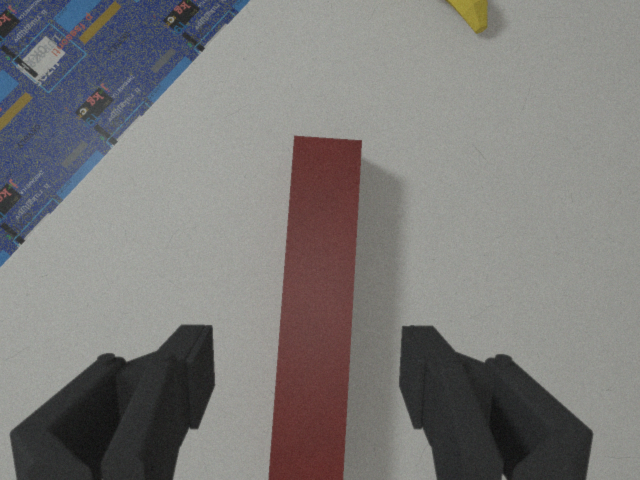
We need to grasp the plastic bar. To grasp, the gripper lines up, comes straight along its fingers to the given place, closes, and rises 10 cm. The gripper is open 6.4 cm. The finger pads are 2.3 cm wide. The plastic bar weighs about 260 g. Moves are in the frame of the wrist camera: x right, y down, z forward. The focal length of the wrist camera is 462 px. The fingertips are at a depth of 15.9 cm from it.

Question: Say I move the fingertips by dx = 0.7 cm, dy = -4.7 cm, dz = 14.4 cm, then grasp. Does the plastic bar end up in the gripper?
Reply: Yes.

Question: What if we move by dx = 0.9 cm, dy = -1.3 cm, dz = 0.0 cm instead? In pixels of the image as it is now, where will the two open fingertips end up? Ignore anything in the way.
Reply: (239, 317) and (425, 317)

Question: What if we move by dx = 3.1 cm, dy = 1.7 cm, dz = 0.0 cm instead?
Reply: (305, 404) and (490, 404)
